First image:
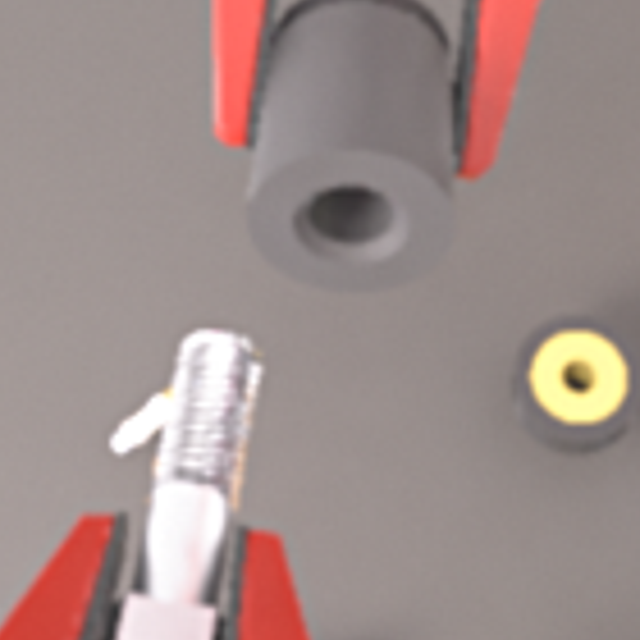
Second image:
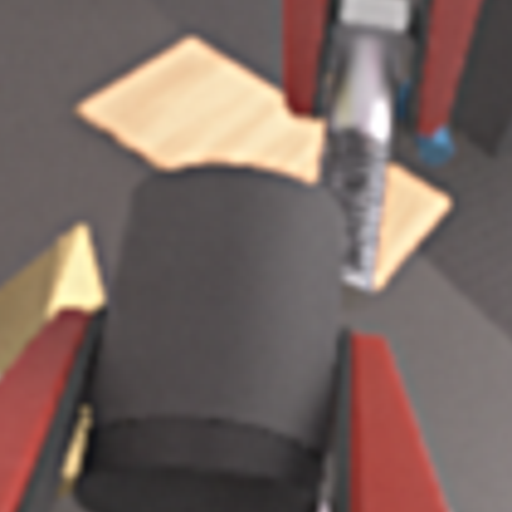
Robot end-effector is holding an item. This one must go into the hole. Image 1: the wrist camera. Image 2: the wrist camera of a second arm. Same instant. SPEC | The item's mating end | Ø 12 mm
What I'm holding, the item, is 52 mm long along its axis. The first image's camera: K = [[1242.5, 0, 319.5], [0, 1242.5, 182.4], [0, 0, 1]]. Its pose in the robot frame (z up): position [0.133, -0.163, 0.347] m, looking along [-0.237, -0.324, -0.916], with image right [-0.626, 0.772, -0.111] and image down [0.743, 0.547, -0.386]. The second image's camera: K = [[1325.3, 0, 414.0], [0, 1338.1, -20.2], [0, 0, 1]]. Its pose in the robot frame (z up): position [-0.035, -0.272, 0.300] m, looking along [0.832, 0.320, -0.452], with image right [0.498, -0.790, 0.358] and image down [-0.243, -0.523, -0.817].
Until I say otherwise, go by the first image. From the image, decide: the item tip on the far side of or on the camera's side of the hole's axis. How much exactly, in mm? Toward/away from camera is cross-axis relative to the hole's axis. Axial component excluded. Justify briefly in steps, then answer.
The first image: tip at (221, 354), hole at (350, 225)
The second image: tip at (335, 293), hole at (238, 217)
Let g be the gap along the axis, d the offset away from the first image's camera, and s the offset to the right in the first image
s ≈ -16.9 mm
In the first image it looks 20.6 mm out along the axis: 0.73 g + 0.68 d + 0.05 s = 20.6
In the second image it looks -9.5 mm out along the axis: 0.89 g - 0.46 d + 0.01 s = -9.5
Solving: g = 3.7 mm, d = 27.5 mm
Answer: 27.5 mm to the far side

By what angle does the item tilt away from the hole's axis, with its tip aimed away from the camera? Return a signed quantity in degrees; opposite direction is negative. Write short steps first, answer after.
If it were straight, the item would be seen about 54° from end-on
It's seen about 54° from end-on
Its tail end leans 54 - 54 = 0°
Answer: 0

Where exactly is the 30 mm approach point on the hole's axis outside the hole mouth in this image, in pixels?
(341, 405)

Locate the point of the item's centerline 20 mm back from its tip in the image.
(199, 468)

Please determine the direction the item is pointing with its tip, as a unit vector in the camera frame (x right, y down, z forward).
[0.10, -0.71, 0.70]

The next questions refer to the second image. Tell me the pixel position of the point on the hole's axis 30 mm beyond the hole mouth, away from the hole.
(264, 33)

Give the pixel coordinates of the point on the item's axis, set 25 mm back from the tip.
(354, 152)

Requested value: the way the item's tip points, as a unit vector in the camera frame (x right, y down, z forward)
[-0.09, 0.77, -0.63]

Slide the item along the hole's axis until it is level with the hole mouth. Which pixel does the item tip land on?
(333, 317)

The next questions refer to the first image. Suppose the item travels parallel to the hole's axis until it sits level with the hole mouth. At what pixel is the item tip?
(224, 334)
